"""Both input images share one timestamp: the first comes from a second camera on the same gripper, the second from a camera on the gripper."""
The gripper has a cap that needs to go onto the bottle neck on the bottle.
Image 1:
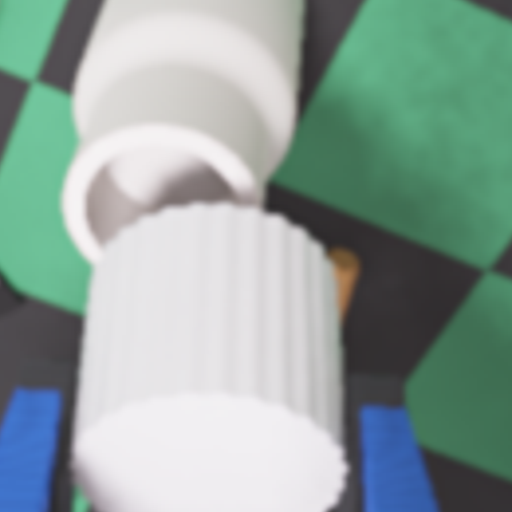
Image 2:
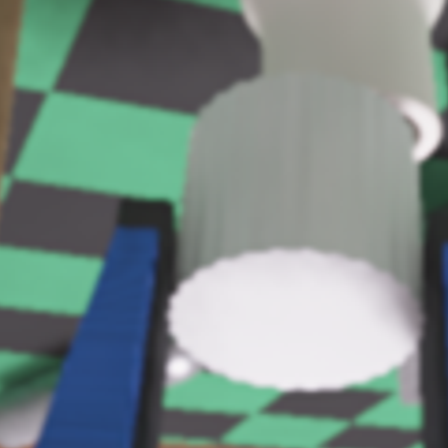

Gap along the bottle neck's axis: 5 mm
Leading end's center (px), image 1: (214, 290)
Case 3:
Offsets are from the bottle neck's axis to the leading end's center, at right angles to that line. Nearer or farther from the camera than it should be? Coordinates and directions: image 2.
nearer
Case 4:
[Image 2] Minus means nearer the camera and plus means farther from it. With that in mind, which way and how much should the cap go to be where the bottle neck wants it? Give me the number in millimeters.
+7 mm
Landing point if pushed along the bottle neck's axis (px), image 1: (218, 264)
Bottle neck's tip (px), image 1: (162, 214)
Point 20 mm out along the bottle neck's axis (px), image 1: (137, 326)
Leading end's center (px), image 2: (302, 150)
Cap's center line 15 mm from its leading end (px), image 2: (298, 253)
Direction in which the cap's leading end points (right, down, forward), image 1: [0.03, -0.74, 0.67]
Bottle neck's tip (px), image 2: (351, 140)
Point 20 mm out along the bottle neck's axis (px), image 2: (361, 288)
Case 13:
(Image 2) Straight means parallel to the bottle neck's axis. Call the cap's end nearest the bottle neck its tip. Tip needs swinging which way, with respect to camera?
Toward the camera.
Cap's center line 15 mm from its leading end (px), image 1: (210, 399)
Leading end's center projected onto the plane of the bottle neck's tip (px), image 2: (301, 115)
